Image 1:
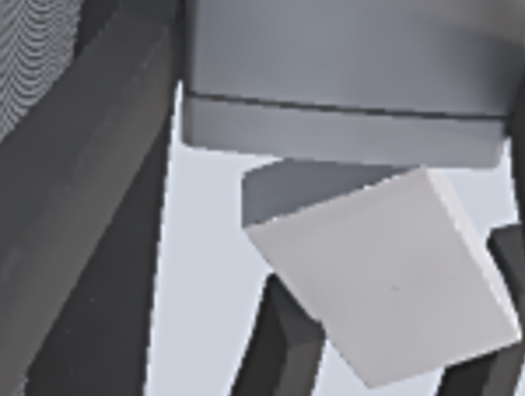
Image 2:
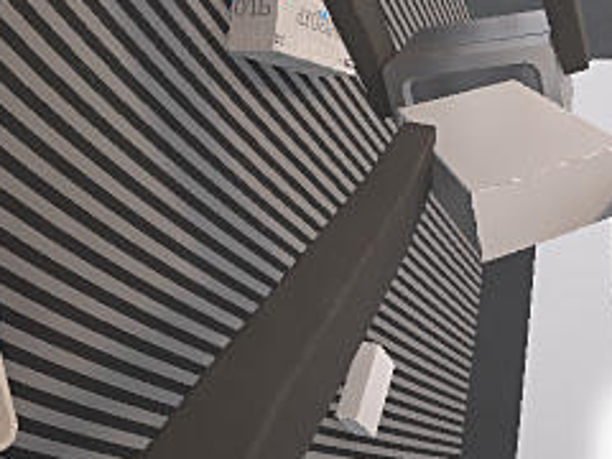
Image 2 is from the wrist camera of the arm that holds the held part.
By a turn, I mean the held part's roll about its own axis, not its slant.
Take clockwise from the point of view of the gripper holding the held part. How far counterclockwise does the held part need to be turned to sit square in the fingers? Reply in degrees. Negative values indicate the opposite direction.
-17
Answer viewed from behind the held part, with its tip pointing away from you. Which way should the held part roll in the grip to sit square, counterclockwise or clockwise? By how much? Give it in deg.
17° clockwise
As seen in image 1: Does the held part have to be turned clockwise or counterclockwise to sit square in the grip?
counterclockwise
